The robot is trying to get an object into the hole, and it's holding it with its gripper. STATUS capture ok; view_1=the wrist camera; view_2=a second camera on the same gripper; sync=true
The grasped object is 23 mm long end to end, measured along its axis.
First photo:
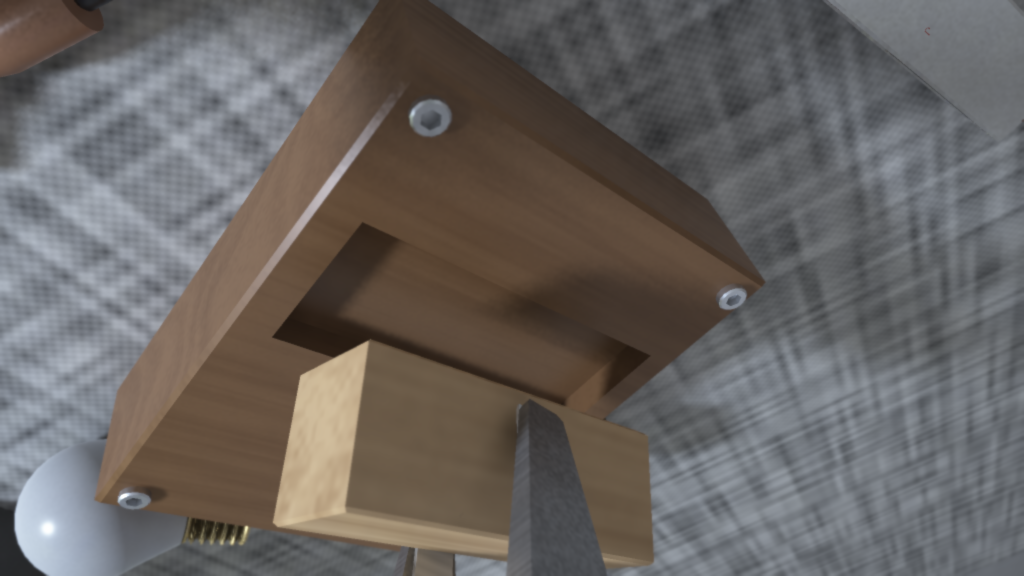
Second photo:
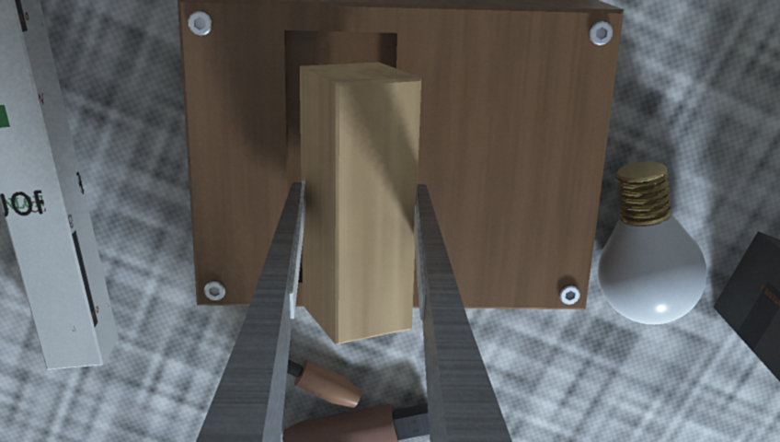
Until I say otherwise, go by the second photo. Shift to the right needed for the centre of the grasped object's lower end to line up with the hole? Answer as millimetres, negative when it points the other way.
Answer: -0.1
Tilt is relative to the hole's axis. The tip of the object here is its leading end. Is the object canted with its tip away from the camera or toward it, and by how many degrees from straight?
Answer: Tip away from the camera, 3°
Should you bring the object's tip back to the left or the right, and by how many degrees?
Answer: The right, 24°
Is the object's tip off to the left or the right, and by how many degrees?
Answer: The left, 24°
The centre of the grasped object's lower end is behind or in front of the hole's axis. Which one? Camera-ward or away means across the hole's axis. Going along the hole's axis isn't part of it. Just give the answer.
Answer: behind
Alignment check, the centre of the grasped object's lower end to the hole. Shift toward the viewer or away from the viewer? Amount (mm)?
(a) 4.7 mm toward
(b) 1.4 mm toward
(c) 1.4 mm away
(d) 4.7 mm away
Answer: b
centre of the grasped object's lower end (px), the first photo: (489, 405)
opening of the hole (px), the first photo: (480, 347)
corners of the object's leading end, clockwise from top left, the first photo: (306, 372), (370, 339), (643, 433), (570, 449)
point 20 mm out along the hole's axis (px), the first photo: (504, 438)
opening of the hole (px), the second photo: (340, 164)
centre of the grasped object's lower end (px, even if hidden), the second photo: (338, 187)
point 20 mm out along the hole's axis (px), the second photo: (337, 189)
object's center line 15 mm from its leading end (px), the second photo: (363, 206)
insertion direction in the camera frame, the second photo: [-0.03, -0.36, 0.93]
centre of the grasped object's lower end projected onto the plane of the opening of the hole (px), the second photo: (340, 170)
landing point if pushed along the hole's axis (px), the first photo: (474, 345)
